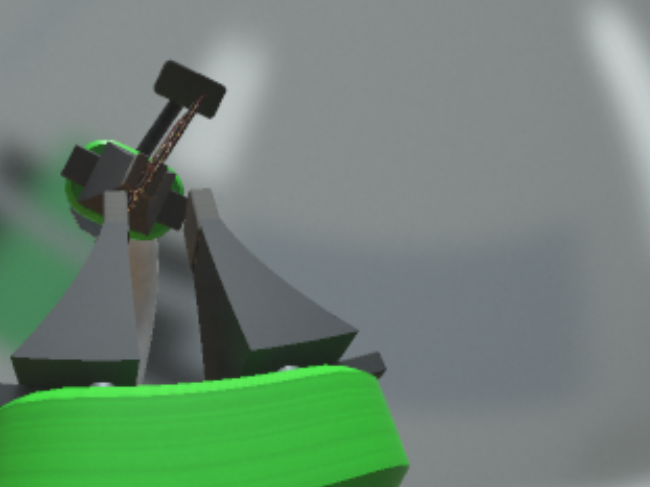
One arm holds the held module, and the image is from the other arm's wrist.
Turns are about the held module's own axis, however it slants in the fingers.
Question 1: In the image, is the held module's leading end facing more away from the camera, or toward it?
toward
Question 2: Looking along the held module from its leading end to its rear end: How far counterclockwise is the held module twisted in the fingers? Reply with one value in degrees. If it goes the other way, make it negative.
-8.9
